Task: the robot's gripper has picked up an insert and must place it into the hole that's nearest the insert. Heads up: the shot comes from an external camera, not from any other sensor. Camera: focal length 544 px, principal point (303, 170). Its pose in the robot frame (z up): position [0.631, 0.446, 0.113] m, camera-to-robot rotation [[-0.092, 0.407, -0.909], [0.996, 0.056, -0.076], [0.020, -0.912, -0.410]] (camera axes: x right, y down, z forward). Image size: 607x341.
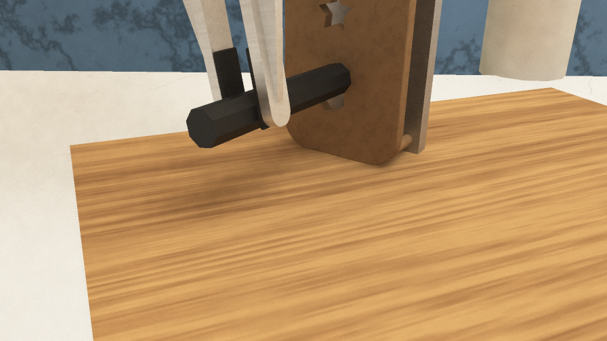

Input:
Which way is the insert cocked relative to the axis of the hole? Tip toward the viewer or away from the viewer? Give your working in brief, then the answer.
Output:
If it were straight, the insert would be seen about 33° from end-on
It's seen about 35° from end-on
Its back end leans 35 - 33 = 2° away from the viewer, so its tip points toward the viewer
Answer: toward

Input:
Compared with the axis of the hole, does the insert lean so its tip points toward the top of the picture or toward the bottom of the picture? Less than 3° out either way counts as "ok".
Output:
ok

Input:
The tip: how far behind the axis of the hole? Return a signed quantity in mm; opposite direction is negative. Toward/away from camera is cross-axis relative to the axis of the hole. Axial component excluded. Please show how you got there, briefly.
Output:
Tip at (337, 78), hole at (331, 97)
Gap along the axis ≈ 3.1 mm
Pushed straight in, it lands at (341, 76)
Its miss has a component of 17.7 px toward the viewer
Scale that way ≈ 2.0 px/mm
Offset = 17.7 / 2.0 = 8.8 mm
Answer: -8.8

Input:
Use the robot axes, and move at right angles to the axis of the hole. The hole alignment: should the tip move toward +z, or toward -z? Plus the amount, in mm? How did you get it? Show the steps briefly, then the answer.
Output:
Move toward the bottom of the picture ≈ 6.5 mm, along [0.23, 0.43, -0.87]
Move away from the viewer ≈ 8.9 mm, along [-0.41, -0.77, -0.49]
z: 6.5 × -0.87 + 8.9 × -0.49 = -10.0 mm
Answer: -z, 10.0 mm

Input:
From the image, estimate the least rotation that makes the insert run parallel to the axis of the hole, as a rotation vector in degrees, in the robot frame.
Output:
[0, 0, 2]

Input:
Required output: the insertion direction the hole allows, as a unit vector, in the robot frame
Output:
[-0.88, 0.47, 0.00]

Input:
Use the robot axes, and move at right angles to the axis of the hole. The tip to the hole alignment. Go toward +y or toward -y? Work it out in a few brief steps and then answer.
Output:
Move toward the bottom of the picture ≈ 6.5 mm, along [0.23, 0.43, -0.87]
Move away from the viewer ≈ 8.9 mm, along [-0.41, -0.77, -0.49]
y: 6.5 × 0.43 + 8.9 × -0.77 = -4.1 mm
Answer: -y

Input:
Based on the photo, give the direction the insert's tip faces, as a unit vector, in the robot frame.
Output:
[-0.86, 0.51, 0.00]
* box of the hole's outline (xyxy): [318, 82, 344, 112]
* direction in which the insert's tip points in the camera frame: [0.58, -0.33, 0.74]
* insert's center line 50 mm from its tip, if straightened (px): (263, 107)
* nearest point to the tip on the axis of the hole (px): (327, 99)
